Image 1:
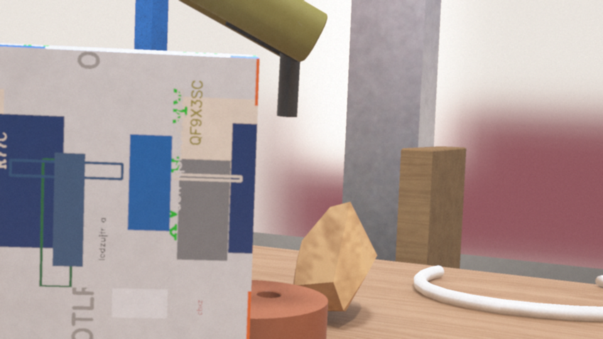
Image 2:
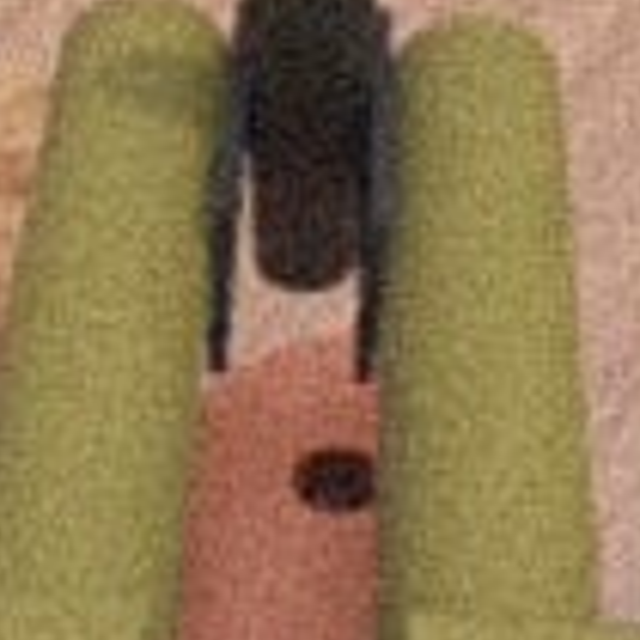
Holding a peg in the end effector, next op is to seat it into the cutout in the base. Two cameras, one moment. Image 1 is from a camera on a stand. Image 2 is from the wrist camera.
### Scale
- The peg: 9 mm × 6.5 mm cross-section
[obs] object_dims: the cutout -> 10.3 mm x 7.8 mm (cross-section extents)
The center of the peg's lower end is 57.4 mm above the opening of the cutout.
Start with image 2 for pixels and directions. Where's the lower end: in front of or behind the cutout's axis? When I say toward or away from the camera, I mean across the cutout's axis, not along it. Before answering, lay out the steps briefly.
Image 2: lower end at (303, 259), cutout at (335, 479)
Image 1: lower end at (286, 116), cutout at (268, 294)
Let g be the gap along the axis, d the offset away from image 2's camera, and s the offset to the right in image 2
s ≈ 0.8 mm
In image 2 it looks 19.3 mm out along the axis: 0.28 g + 0.96 d - 0.01 s = 19.3
In image 1 it looks 56.0 mm out along the axis: 0.97 g + 0.09 d - 0.21 s = 56.0
Solving: g = 57.6 mm, d = 3.3 mm
So: behind
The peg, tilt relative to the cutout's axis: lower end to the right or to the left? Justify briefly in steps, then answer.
Lower end at (303, 259)
30 mm back along its center line: (307, 109)
If it were straight, that would be at (277, 109)
The difference has a component of 28.9 px to the right
At about 13.46 px/mm, that's 28.9 / 13.46 = 2.1 mm
Its top leans asin(2.1 / 30) = 4° that way, so its lower end points to the left
So: left
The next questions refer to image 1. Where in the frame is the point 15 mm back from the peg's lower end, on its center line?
(289, 69)
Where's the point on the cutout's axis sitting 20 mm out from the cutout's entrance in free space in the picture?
(271, 232)
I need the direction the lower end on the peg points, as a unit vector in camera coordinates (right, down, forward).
[-0.06, 0.99, 0.13]
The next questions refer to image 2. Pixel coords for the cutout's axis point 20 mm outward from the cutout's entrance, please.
(325, 426)
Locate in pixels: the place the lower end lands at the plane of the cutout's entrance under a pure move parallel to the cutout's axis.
(337, 448)
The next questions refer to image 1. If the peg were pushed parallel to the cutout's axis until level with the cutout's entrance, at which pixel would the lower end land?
(279, 293)
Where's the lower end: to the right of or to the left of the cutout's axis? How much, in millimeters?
right, 3.6 mm
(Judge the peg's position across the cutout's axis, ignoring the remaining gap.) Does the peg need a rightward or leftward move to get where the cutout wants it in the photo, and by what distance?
Leftward, 3.6 mm
